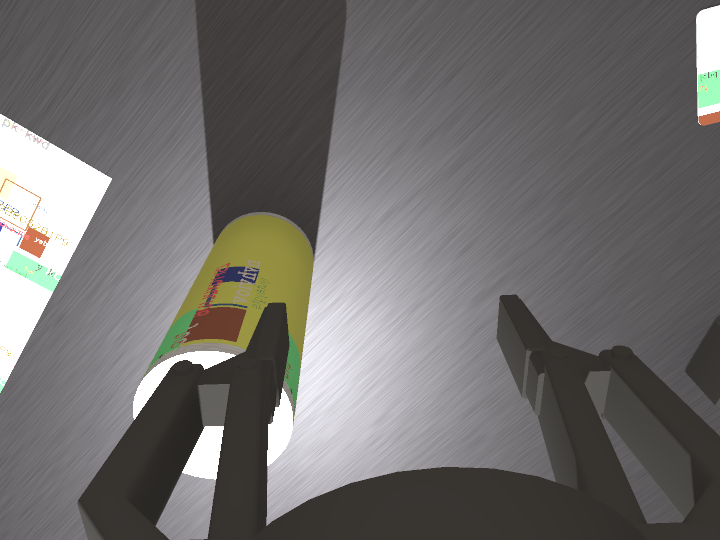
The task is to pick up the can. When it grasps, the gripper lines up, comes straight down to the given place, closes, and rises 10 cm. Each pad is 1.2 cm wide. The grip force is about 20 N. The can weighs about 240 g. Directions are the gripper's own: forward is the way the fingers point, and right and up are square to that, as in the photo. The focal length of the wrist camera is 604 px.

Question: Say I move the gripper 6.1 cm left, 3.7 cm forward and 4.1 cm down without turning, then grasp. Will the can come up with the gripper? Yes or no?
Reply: Yes

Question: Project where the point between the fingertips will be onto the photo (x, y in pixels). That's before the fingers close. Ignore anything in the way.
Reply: (224, 373)
